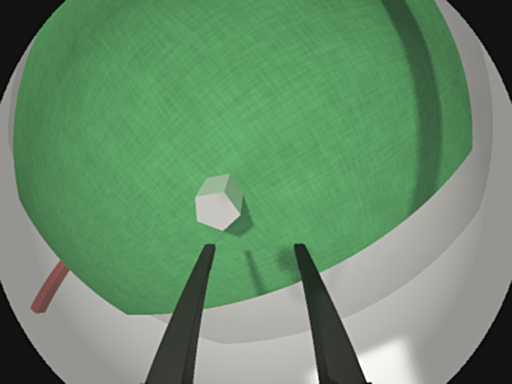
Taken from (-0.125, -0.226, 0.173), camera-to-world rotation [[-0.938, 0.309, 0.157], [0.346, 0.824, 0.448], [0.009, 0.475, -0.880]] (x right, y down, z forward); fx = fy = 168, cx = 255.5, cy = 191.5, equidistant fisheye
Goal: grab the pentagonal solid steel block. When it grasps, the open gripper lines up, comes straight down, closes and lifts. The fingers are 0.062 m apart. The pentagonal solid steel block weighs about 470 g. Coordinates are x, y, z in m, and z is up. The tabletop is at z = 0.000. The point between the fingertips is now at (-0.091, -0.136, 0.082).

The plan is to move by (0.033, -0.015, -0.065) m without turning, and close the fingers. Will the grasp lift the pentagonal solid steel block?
Yes

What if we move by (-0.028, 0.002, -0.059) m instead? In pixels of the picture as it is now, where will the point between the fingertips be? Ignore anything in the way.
(280, 198)

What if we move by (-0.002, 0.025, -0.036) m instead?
(265, 236)

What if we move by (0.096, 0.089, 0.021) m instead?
(207, 316)

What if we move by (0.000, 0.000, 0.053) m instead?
(255, 311)

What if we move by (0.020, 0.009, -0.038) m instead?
(239, 229)

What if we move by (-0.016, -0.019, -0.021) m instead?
(265, 206)

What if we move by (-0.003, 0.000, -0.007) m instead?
(257, 239)

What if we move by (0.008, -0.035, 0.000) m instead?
(225, 215)
